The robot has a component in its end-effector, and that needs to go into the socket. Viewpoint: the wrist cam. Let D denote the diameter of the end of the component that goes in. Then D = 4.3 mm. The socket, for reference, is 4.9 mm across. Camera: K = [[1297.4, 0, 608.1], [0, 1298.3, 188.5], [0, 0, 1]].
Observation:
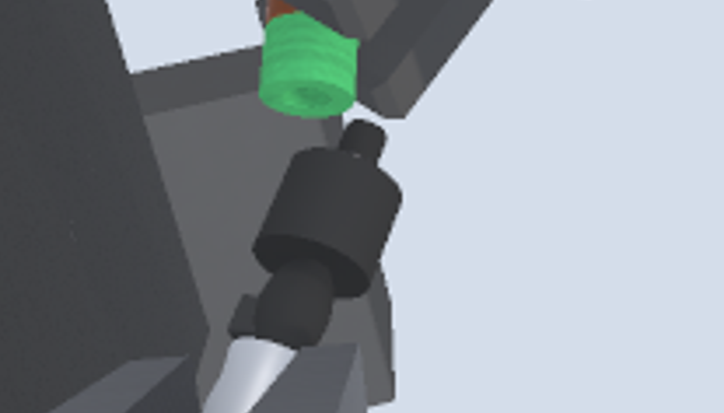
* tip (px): (367, 131)
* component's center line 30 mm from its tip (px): (257, 399)
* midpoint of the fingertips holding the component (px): (254, 396)
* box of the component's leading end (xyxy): [347, 118, 388, 144]
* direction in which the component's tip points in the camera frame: [0.23, -0.82, 0.53]
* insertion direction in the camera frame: [-0.01, -0.94, 0.35]
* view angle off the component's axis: 59.0°
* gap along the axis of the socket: 3.7 mm
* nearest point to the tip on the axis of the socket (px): (304, 132)
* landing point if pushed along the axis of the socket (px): (369, 97)
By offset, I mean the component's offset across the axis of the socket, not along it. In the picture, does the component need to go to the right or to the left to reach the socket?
It needs to go to the left.
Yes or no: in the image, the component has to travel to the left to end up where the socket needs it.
Yes
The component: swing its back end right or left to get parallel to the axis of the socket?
right
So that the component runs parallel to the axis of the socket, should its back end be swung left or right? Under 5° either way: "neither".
right
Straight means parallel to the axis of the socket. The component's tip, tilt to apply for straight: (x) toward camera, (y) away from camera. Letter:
x
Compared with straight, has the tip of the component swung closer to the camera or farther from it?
farther
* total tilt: 18.8°
